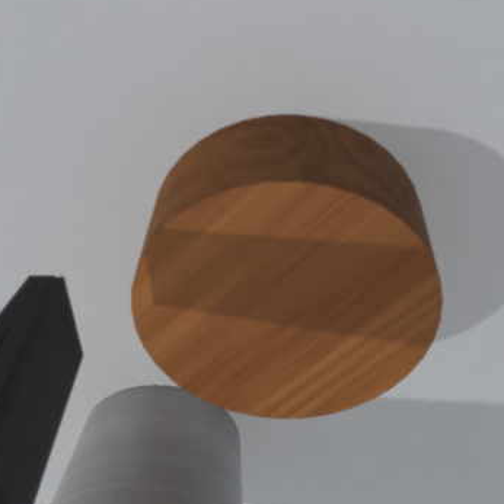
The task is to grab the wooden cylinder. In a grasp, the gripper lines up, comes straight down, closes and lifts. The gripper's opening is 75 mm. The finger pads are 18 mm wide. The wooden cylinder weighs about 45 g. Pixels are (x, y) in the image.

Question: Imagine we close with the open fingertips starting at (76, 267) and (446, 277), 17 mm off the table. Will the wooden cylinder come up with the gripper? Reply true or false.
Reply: true
